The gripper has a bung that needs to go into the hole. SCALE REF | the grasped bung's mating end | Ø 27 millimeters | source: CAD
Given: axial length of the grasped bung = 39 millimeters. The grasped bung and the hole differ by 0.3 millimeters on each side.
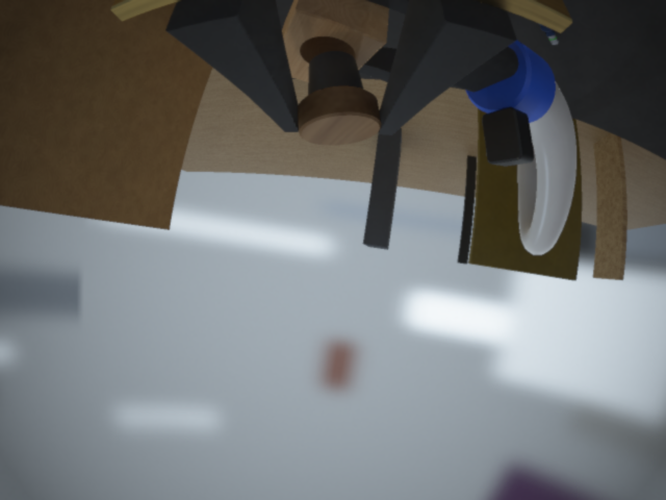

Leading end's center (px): (332, 64)
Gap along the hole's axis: 2.9 mm
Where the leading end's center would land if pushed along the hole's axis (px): (333, 60)
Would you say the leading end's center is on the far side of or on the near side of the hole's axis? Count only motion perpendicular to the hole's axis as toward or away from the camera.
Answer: Far side
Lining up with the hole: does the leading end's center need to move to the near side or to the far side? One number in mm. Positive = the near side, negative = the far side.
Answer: 4.6
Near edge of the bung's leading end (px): (335, 50)
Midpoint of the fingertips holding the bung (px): (338, 123)
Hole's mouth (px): (327, 54)
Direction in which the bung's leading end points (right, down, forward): [-0.10, -1.00, -0.02]
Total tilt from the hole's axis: 14°
